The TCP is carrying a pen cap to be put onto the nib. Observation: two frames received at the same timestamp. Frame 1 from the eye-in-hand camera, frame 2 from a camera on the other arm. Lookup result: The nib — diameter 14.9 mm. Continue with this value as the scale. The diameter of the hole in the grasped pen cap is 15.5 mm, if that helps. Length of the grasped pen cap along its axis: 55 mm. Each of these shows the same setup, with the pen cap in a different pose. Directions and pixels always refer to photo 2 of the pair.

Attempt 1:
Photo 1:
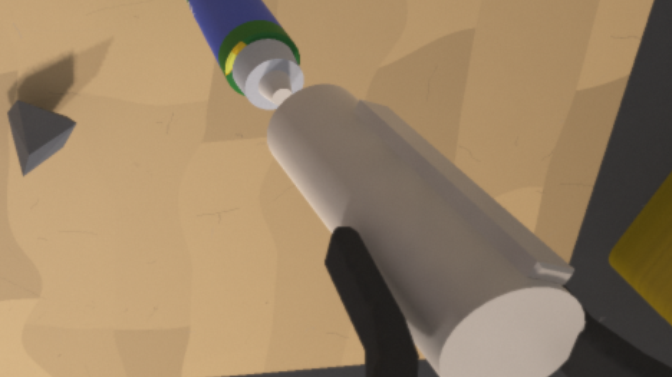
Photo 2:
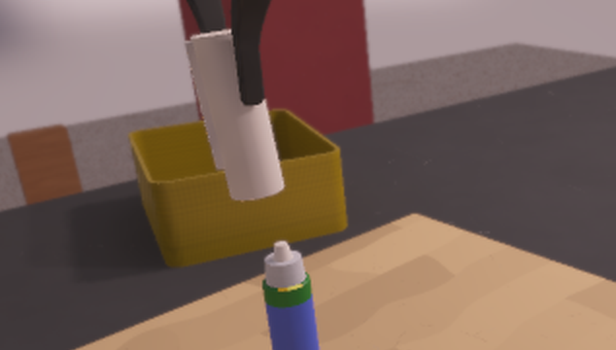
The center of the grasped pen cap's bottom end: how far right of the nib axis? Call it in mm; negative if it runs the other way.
-5.3
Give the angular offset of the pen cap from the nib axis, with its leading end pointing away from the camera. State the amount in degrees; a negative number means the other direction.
-4
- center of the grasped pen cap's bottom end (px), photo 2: x=257, y=192
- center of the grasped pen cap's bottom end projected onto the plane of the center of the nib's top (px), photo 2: x=267, y=251
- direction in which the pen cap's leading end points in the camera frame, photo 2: [0.13, 0.92, 0.36]

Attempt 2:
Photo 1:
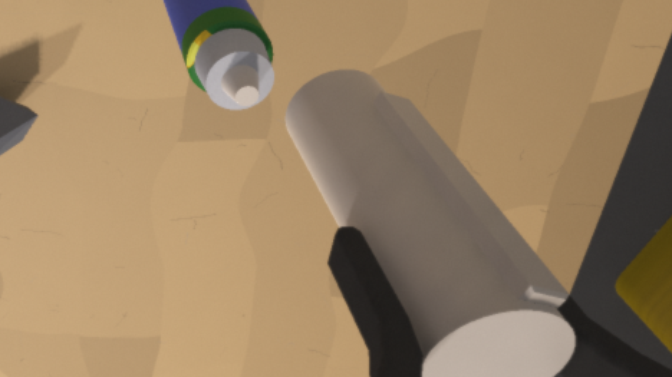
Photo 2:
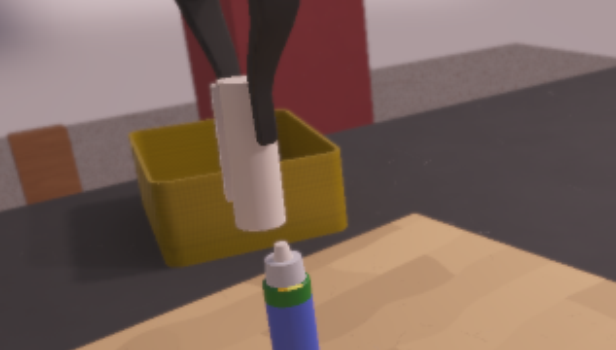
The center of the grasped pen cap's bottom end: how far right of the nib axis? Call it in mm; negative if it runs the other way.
-6.1
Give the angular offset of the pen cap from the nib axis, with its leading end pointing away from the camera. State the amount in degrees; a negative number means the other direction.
-3
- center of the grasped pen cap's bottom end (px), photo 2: x=261, y=223
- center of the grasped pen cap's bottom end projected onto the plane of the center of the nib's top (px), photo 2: x=262, y=231
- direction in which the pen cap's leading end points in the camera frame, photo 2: [0.02, 0.94, 0.34]

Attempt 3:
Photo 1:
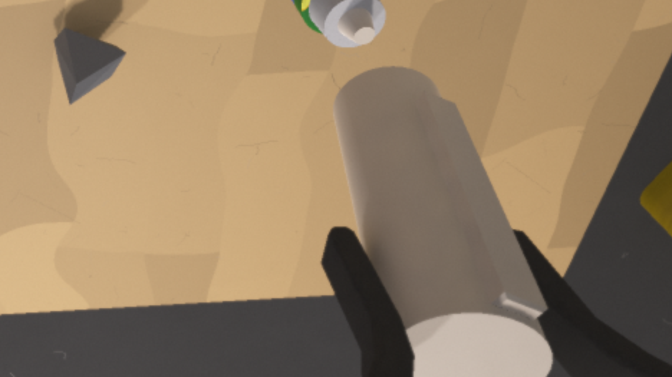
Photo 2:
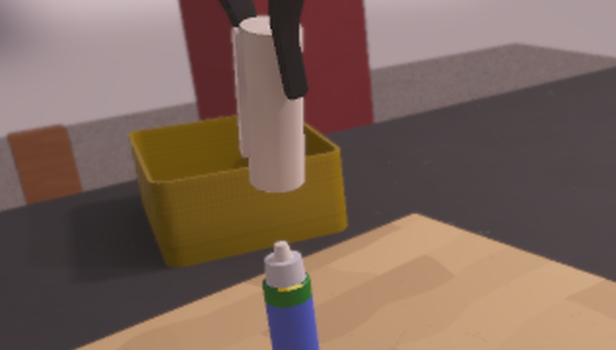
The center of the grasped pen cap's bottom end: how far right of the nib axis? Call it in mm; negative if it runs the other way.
1.9
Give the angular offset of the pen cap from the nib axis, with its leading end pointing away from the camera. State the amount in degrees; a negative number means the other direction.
11
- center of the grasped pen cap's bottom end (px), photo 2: x=277, y=180
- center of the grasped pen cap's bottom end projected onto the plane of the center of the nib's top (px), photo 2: x=287, y=249
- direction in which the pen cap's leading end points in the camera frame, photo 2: [-0.10, 0.84, 0.54]

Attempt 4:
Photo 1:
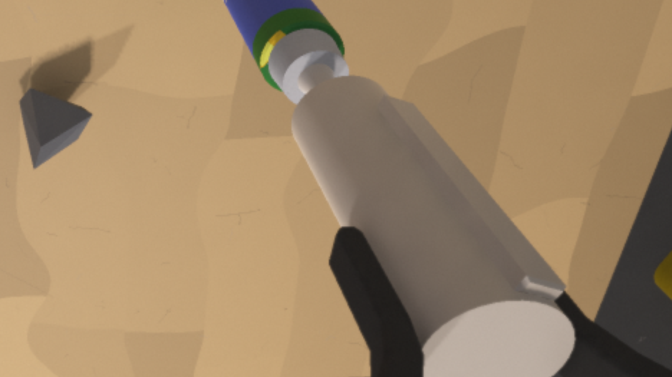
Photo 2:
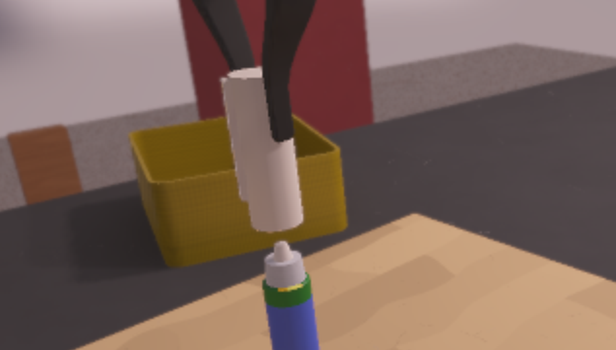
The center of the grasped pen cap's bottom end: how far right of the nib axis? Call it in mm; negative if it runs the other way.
0.0
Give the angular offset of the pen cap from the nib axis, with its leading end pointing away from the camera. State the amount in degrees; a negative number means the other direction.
0
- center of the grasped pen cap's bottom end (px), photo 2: x=277, y=222
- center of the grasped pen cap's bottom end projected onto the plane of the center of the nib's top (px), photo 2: x=280, y=243
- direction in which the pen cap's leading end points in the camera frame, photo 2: [0.04, 0.92, 0.40]

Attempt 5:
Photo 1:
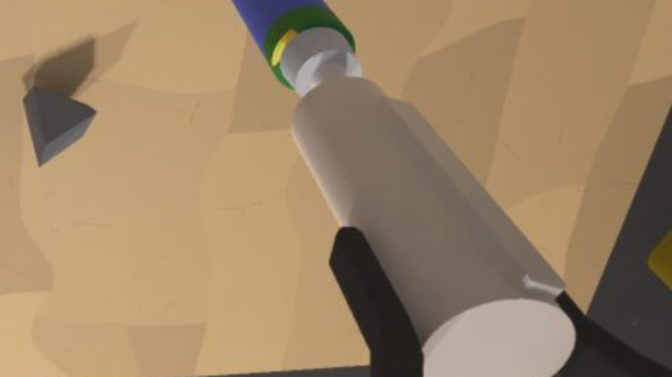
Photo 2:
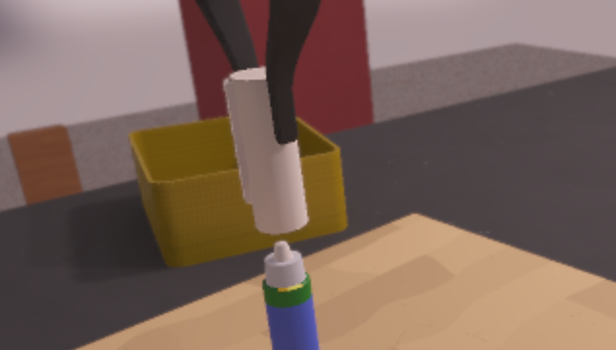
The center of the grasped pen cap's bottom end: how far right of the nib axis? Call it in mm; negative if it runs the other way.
1.5
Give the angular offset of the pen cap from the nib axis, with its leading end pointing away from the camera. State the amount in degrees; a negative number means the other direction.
2
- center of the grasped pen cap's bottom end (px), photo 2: x=282, y=223
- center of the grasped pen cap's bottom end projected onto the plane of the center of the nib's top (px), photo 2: x=285, y=246
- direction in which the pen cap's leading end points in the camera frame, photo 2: [0.04, 0.90, 0.42]
